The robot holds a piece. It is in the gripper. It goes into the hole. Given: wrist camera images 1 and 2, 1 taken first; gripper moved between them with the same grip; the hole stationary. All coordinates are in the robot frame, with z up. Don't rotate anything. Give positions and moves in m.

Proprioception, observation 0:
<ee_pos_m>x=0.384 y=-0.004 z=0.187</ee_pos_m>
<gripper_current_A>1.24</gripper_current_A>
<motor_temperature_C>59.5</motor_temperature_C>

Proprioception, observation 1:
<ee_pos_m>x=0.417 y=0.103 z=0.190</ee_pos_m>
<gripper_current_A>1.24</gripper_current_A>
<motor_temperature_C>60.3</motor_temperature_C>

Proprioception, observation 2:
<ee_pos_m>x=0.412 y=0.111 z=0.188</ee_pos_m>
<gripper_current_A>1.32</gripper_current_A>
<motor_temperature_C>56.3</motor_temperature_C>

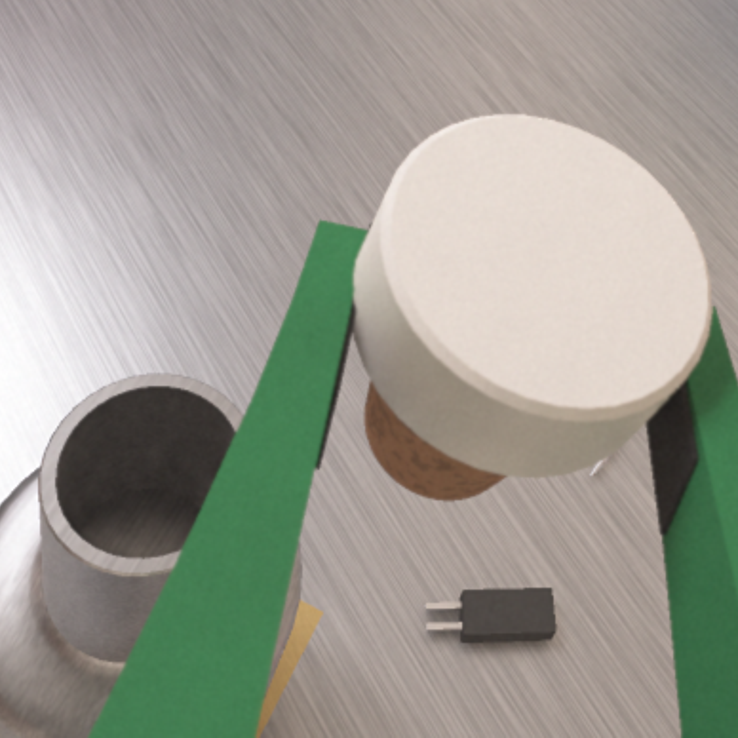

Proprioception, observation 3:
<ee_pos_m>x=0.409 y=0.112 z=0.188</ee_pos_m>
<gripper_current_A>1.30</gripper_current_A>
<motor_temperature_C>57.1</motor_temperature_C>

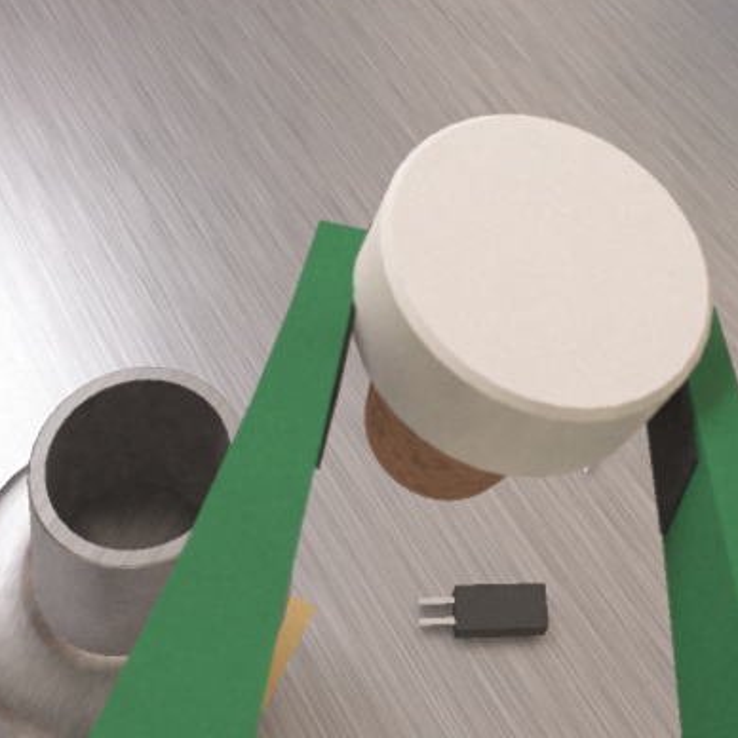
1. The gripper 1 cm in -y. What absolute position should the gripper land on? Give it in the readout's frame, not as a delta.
x=0.409 y=0.102 z=0.188
